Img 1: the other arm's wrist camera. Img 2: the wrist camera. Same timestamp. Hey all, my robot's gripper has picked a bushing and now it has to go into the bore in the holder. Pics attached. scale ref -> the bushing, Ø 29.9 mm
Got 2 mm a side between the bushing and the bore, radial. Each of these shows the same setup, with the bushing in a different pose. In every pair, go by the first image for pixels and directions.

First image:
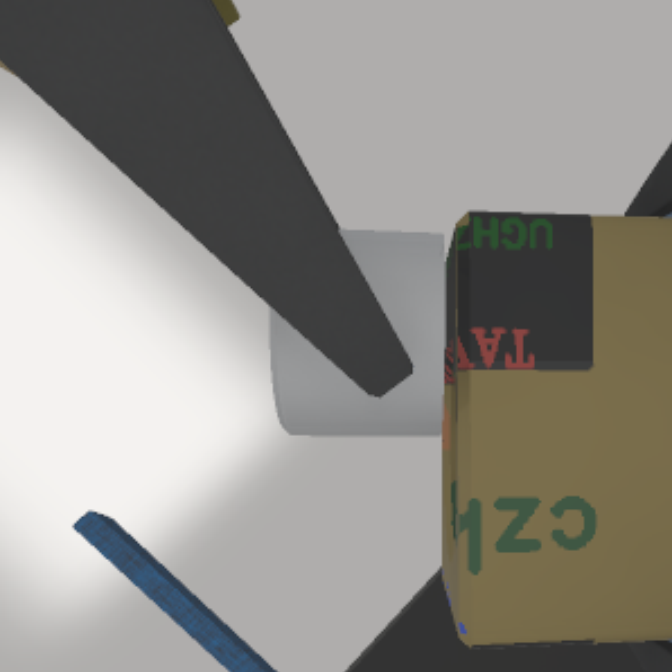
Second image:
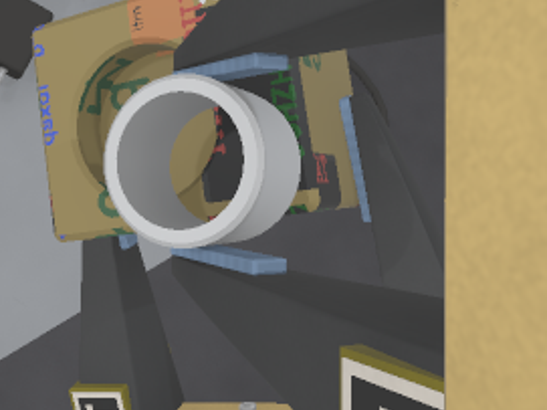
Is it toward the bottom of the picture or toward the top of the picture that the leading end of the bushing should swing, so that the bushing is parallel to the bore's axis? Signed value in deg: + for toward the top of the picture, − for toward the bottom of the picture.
1

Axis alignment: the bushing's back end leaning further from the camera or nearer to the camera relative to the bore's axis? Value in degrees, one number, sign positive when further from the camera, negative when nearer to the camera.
1
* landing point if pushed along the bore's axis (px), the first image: (453, 336)
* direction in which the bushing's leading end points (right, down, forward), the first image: [0.99, 0.01, 0.14]

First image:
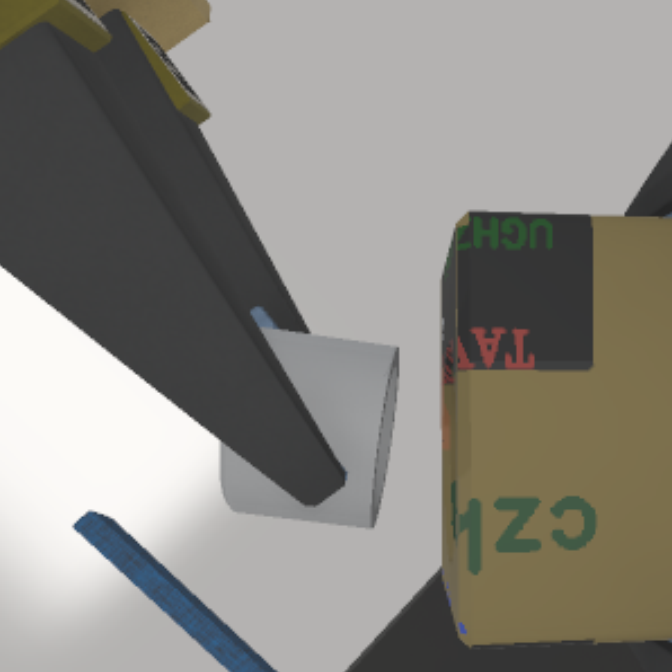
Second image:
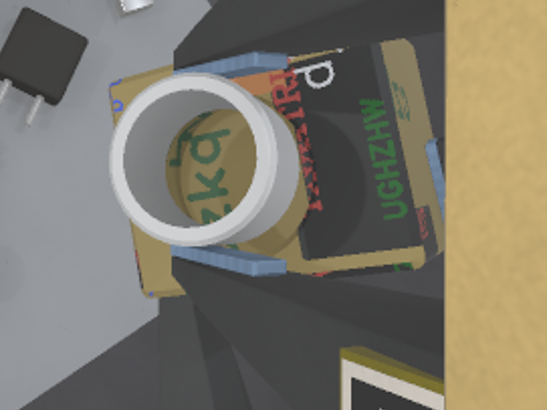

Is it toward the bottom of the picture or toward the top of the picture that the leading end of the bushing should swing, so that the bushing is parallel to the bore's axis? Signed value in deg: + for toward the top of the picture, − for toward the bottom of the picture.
8

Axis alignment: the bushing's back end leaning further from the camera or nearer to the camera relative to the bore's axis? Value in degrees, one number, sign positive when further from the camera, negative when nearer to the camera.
3
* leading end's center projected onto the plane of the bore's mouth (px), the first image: (448, 437)
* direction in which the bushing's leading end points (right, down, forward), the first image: [0.99, 0.14, 0.10]

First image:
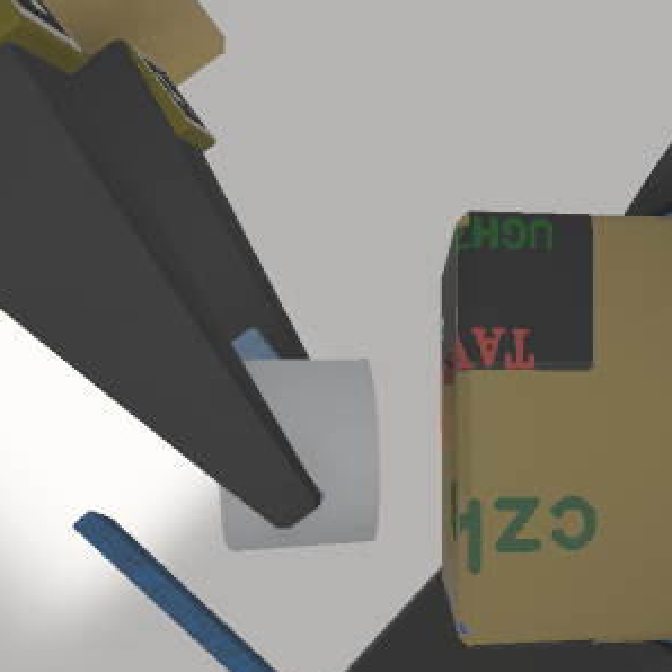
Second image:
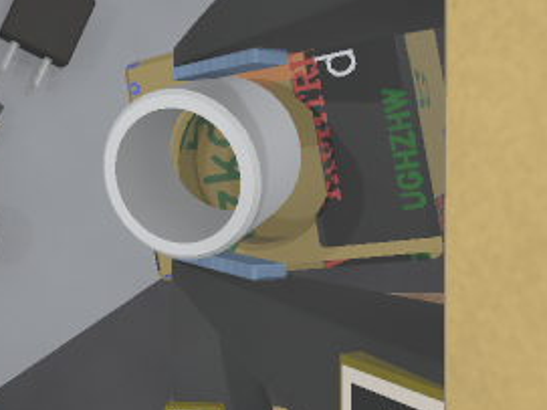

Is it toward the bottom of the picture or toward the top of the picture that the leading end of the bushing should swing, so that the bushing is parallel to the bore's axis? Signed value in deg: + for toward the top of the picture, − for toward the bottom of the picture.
-2

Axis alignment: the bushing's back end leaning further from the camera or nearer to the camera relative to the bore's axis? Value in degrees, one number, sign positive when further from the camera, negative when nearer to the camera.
-8
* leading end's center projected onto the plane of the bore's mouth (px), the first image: (448, 448)
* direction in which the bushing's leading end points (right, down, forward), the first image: [0.96, -0.03, 0.29]

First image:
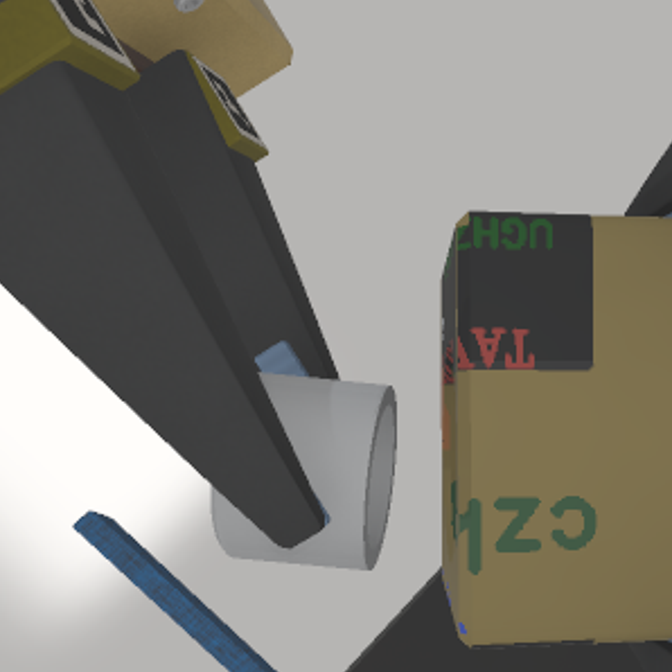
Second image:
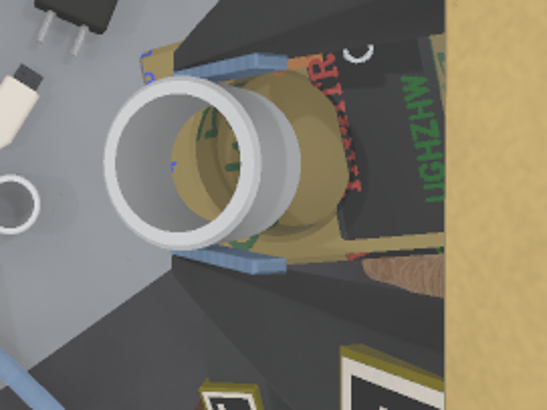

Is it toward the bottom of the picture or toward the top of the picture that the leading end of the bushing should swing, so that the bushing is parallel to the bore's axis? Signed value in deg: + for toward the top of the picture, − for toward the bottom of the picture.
6

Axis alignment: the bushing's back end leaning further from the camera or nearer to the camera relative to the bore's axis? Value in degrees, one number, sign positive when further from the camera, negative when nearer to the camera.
7
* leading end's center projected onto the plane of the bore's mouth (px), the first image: (449, 476)
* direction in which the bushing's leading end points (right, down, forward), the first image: [0.99, 0.10, 0.03]

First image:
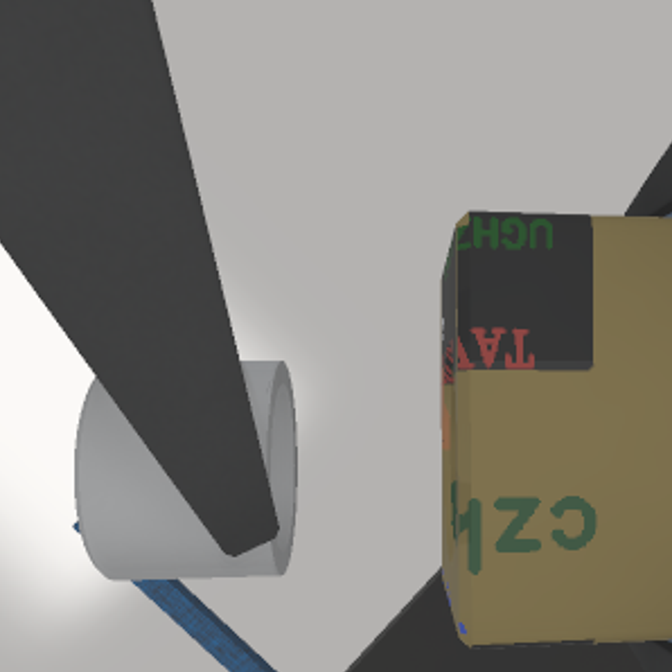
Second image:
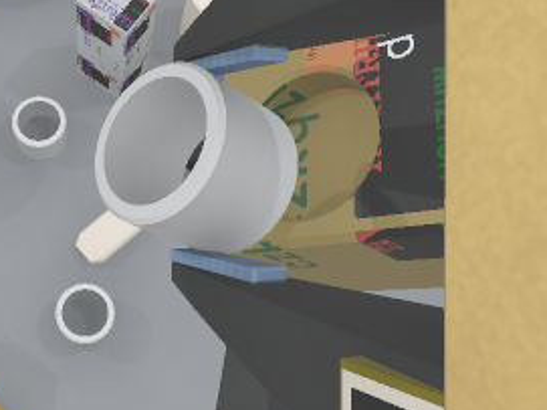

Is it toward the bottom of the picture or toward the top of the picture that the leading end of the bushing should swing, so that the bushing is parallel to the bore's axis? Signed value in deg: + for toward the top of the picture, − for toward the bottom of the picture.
0

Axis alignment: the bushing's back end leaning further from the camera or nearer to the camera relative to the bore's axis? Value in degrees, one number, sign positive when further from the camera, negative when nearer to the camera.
0
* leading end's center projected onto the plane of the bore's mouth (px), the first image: (455, 465)
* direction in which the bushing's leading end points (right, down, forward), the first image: [0.99, -0.01, 0.15]

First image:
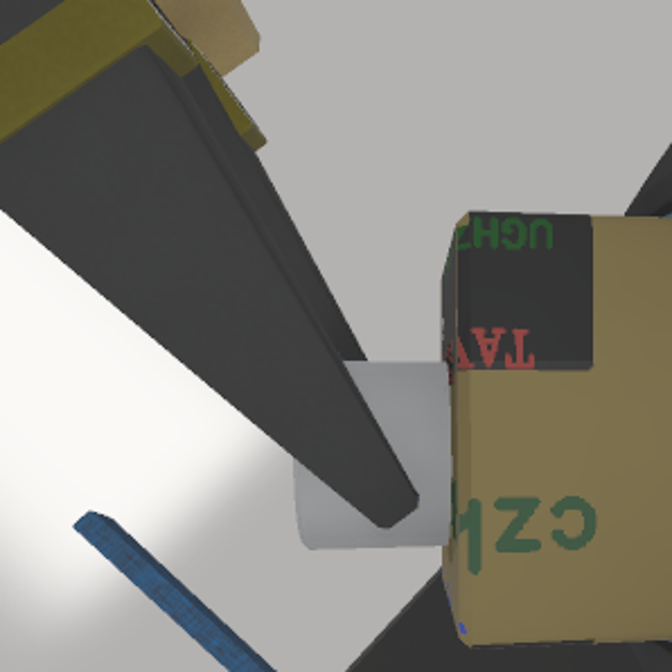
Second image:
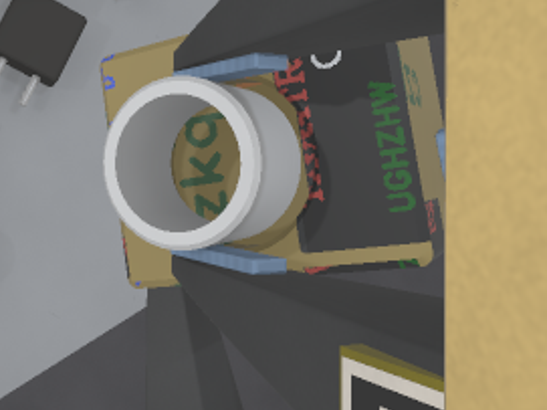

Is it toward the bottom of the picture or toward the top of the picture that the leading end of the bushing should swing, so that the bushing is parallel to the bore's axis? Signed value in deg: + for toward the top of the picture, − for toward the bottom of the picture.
0

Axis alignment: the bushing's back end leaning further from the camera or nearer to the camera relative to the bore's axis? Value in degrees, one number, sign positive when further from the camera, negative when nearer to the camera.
0
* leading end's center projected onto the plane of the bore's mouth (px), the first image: (449, 453)
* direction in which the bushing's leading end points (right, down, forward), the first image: [0.99, -0.01, 0.15]
